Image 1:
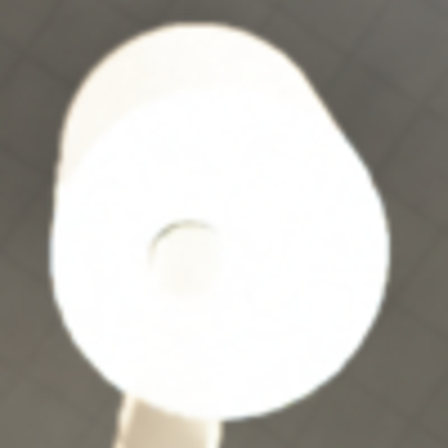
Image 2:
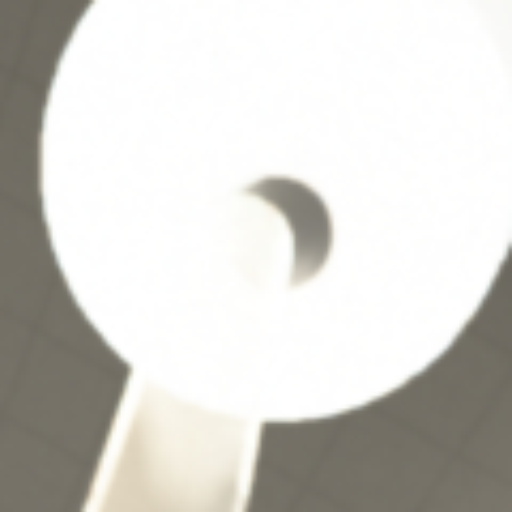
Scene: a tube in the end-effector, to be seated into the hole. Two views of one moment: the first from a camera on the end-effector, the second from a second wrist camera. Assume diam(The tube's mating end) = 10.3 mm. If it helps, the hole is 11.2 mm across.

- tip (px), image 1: (194, 256)
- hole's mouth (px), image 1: (186, 260)
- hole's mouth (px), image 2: (274, 238)
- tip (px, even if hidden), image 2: (236, 245)
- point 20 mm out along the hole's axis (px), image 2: (209, 300)
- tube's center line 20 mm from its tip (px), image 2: (211, 339)
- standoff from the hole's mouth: 5 mm
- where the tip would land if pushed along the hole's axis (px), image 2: (251, 232)
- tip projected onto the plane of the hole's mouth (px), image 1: (192, 244)
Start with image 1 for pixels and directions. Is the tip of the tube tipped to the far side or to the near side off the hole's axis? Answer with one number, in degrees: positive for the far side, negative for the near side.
-9
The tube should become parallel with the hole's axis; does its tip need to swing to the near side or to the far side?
far side
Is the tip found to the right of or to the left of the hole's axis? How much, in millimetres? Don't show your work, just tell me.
1 mm right
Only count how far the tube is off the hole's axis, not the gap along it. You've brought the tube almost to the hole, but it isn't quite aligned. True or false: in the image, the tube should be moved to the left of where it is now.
True
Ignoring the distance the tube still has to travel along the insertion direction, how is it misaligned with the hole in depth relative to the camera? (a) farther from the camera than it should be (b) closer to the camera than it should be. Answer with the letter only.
b
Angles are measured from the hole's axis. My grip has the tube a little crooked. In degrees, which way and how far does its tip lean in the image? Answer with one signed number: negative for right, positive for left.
-10°
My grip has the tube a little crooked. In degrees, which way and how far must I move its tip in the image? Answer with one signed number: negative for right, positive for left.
10°
